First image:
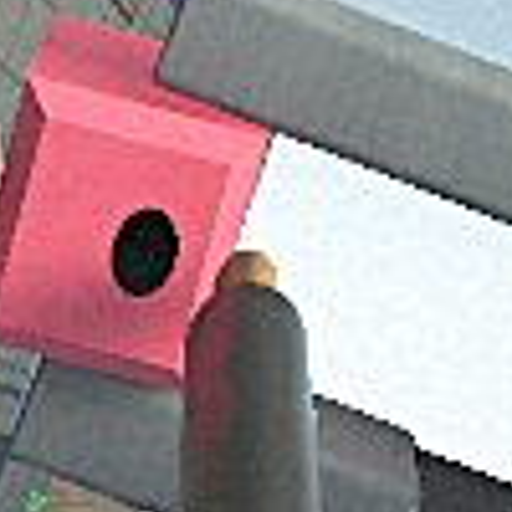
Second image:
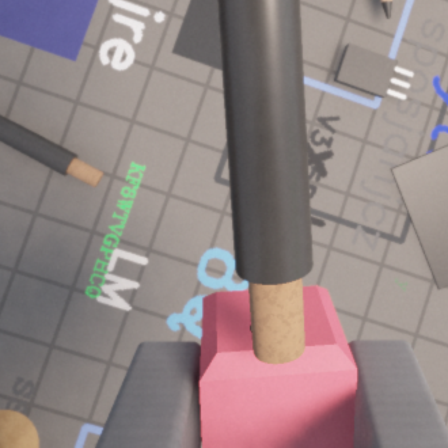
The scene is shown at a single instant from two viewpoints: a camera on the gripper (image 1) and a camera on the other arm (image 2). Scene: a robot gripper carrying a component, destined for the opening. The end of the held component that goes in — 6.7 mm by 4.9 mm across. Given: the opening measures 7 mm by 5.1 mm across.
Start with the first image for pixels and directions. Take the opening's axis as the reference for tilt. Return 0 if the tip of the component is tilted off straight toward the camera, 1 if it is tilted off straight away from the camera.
0
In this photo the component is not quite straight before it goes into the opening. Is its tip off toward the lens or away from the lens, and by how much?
Toward the lens, 3°
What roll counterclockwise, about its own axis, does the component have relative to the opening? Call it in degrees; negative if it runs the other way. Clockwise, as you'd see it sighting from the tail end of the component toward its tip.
1
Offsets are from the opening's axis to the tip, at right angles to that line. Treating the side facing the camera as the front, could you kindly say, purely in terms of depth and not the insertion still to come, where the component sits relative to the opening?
Behind it
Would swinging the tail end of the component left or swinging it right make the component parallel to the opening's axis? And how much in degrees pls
1 deg right
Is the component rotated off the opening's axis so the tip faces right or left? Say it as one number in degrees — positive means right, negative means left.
1
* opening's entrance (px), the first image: [144, 252]
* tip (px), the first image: [244, 288]
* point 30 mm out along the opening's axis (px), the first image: [130, 384]
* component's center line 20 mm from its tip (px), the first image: [246, 392]
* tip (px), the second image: [279, 351]
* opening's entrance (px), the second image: [273, 326]
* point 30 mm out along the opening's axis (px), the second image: [274, 125]
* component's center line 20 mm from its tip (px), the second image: [270, 207]
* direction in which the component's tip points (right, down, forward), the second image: [0.05, 0.97, 0.25]
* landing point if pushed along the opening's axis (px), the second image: [279, 365]
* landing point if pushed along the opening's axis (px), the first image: [244, 280]
